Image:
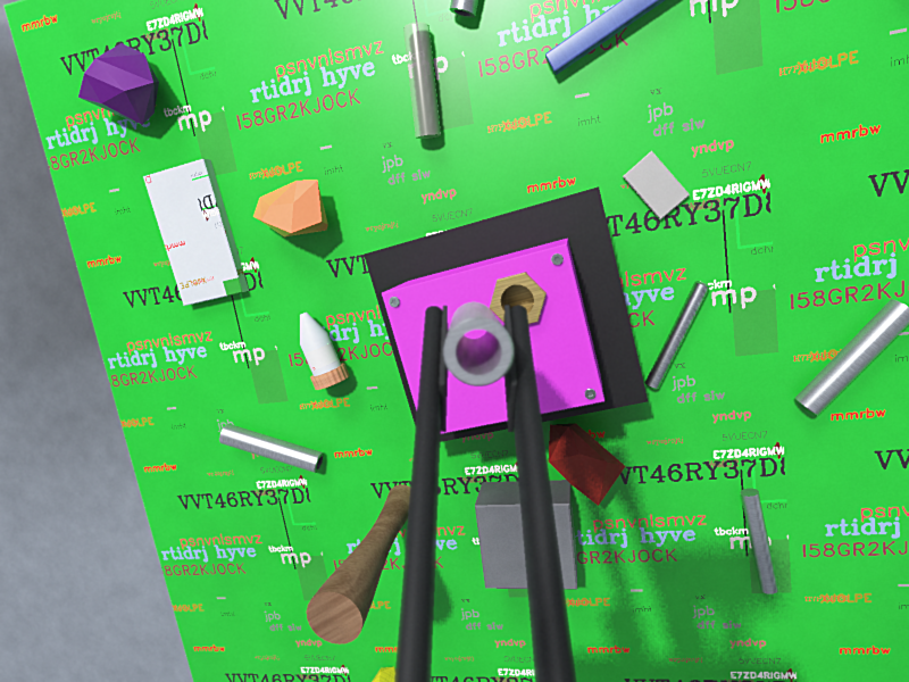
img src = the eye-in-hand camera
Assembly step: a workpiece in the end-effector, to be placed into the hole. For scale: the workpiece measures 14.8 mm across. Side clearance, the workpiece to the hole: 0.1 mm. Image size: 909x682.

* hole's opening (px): (517,301)
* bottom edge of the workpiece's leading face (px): (473,346)
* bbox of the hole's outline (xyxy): [500, 284, 533, 317]
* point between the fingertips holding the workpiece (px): (475,329)
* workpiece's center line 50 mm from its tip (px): (476,340)
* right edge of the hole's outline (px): (533,301)
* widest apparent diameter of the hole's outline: 33 px
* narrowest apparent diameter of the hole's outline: 33 px
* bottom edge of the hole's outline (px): (516,317)
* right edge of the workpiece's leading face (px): (495,324)
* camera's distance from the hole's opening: 26.7 cm
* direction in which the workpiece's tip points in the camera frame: [0.02, -0.11, 0.99]
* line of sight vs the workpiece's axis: 5 deg
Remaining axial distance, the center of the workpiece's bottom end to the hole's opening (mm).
Can't tell exactly from nearly end-on: probably 69 to 97 mm. A look from the side would settle it.
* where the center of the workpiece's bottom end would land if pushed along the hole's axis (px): (500,293)
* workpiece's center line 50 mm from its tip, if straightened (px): (441,362)
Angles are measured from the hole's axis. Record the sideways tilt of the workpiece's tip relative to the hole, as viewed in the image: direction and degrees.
Left, 10°
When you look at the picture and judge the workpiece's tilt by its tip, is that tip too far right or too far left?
The tip is too far left.
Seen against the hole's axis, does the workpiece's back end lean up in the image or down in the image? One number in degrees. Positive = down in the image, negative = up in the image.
-7
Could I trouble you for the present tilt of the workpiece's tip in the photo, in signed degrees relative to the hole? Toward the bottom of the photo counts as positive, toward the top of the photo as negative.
+7°
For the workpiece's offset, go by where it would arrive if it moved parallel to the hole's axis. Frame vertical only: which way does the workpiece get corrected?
Toward the bottom
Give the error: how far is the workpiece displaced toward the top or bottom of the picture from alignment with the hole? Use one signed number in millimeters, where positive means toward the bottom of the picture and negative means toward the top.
-3 mm
